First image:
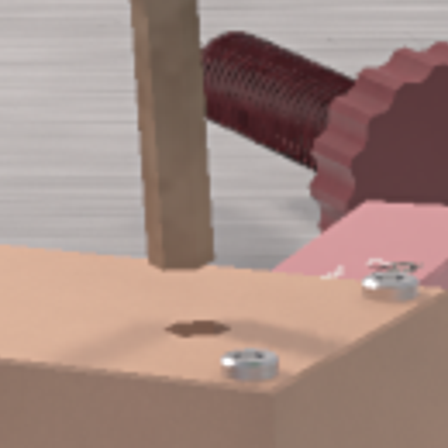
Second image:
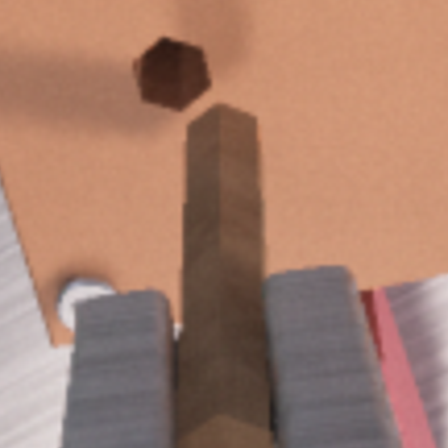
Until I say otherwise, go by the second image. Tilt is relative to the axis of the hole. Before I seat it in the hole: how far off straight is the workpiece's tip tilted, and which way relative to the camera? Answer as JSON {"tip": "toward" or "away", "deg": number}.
{"tip": "away", "deg": 4}
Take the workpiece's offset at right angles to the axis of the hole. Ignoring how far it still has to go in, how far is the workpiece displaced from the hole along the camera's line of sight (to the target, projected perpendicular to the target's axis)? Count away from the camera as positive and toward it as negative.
+4 mm
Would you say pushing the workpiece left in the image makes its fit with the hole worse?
No
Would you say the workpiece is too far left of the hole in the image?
No
